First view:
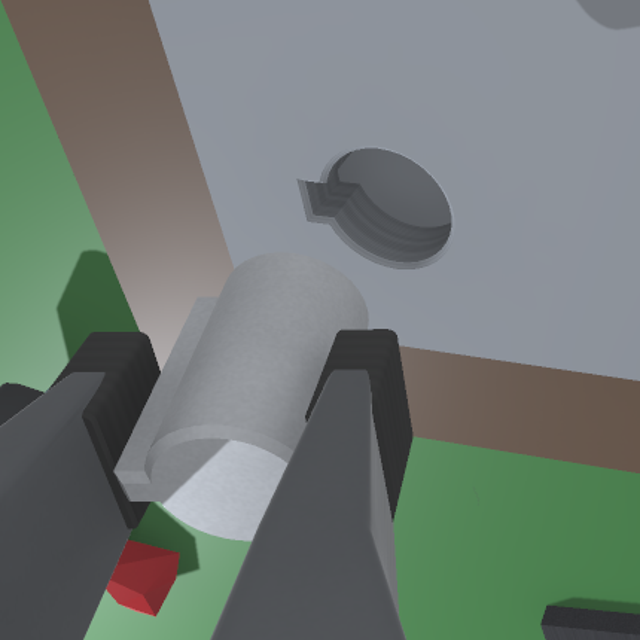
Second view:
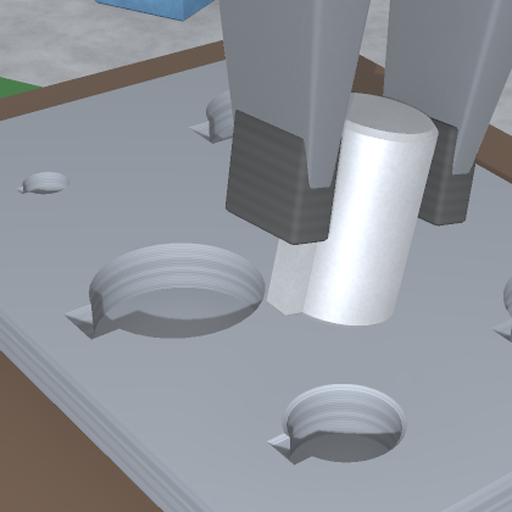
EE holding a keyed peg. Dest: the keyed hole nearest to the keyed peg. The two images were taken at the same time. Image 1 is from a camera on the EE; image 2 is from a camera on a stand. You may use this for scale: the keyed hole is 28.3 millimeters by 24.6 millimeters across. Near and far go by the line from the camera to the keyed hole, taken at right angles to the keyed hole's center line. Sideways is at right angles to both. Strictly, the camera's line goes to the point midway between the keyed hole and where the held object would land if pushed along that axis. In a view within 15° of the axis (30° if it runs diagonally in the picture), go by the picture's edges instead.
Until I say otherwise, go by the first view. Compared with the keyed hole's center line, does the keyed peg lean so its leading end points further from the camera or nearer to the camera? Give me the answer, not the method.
further
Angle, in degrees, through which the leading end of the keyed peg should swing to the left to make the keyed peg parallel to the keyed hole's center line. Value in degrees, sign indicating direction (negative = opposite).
-10
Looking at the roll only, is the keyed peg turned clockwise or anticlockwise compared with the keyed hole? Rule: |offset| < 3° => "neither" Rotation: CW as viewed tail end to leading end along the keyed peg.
neither
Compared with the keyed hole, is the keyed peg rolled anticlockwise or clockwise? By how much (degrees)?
0°
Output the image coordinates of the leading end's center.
(298, 306)
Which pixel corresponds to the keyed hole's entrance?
(386, 210)
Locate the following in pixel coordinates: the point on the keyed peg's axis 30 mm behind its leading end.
(250, 439)
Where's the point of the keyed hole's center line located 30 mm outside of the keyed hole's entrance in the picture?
(317, 309)
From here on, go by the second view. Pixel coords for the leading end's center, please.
(335, 302)
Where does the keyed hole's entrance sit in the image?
(344, 421)
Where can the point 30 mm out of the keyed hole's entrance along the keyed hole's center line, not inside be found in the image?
(348, 304)
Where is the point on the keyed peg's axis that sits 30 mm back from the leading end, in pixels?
(367, 161)
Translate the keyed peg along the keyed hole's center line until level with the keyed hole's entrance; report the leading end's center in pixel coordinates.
(332, 424)
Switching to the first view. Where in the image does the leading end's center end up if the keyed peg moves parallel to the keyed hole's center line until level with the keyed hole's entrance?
(372, 204)
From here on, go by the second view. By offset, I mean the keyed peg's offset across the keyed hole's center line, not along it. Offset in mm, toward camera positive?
1 mm
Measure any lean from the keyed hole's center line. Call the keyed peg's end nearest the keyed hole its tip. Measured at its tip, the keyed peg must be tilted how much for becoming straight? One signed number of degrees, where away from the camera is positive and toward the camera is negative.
+8°
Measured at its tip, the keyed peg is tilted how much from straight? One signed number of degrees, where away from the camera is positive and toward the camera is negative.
-8°
